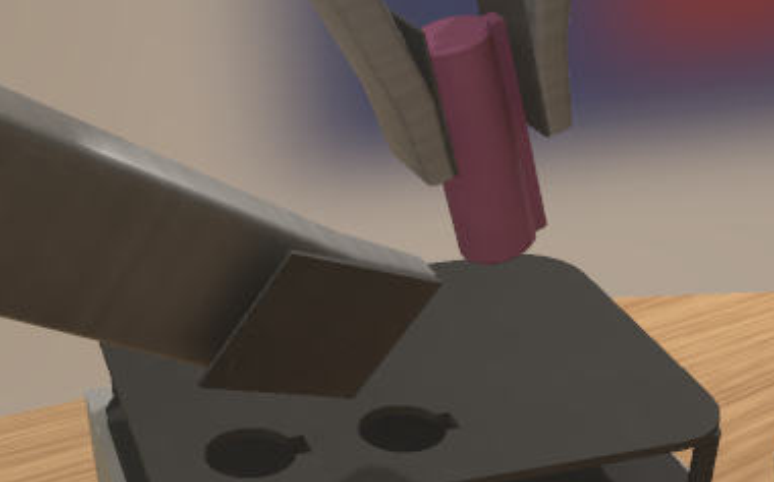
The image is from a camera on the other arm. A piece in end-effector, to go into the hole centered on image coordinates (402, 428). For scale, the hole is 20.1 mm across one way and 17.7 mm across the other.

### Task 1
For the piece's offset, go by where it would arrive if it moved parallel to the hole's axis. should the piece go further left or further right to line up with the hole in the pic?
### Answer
further left

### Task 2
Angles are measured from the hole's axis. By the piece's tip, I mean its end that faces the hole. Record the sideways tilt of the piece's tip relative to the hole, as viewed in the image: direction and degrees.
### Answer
Right, 16°

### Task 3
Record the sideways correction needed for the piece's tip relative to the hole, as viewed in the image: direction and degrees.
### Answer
Left, 16°

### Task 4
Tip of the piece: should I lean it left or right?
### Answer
Left.

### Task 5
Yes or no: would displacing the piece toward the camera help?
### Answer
Yes

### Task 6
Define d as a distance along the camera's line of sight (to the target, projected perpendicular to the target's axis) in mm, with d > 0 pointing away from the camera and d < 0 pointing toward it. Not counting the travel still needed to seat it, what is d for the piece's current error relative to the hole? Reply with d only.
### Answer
20.3

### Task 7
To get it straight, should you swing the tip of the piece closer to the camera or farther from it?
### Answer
closer

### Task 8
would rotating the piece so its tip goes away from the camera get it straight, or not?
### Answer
no

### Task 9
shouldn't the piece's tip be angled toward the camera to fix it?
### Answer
yes
